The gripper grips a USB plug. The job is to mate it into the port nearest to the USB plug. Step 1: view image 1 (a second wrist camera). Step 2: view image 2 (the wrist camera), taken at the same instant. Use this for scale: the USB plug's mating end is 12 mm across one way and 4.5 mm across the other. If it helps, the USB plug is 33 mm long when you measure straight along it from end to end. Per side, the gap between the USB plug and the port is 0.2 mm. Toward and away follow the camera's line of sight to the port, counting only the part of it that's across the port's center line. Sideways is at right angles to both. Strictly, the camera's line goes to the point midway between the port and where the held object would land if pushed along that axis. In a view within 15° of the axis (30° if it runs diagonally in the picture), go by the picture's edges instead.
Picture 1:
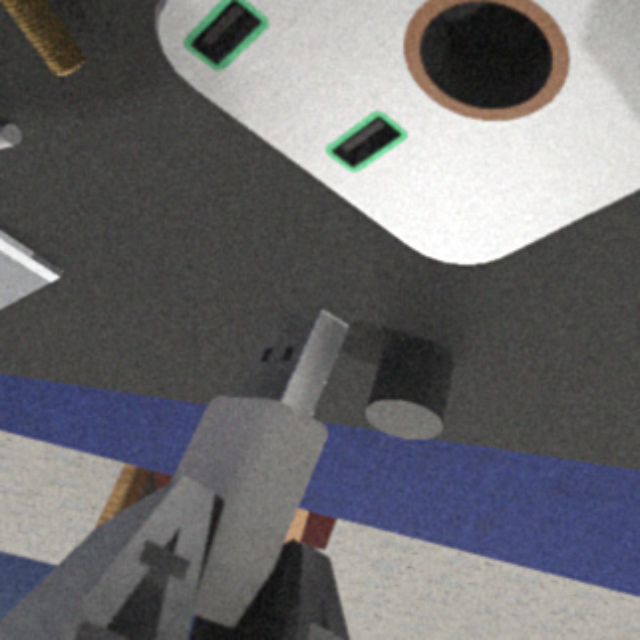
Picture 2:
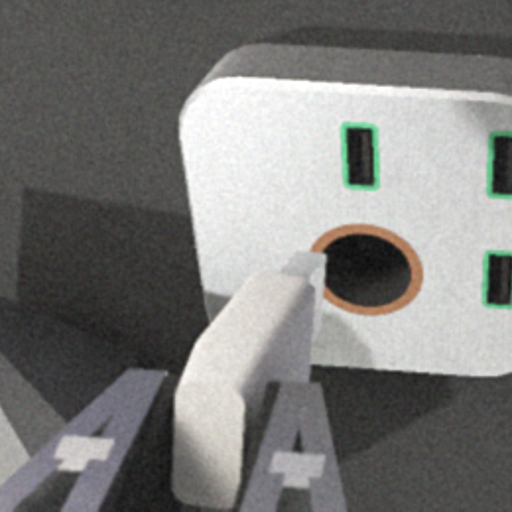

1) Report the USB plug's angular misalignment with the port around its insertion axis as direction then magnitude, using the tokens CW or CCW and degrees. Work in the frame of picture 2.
CW 3
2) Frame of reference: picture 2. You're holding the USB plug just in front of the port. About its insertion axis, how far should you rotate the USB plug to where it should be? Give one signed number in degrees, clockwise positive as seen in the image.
-3°
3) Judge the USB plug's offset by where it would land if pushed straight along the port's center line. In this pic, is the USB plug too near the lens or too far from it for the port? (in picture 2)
Too far
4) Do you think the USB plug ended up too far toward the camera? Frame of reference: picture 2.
No
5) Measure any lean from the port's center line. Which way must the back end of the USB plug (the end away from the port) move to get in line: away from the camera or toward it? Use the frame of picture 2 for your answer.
Away from the camera
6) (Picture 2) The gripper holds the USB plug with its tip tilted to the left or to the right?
The tip is tilted to the right.
